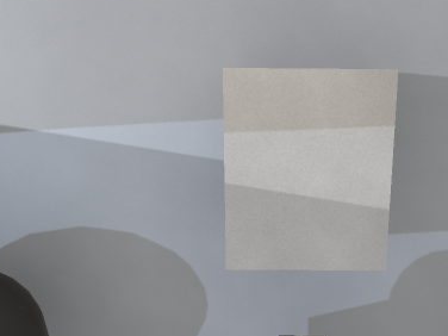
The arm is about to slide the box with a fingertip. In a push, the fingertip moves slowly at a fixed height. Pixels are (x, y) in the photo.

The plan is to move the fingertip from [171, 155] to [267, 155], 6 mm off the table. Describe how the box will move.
It slides along with almost no turn.
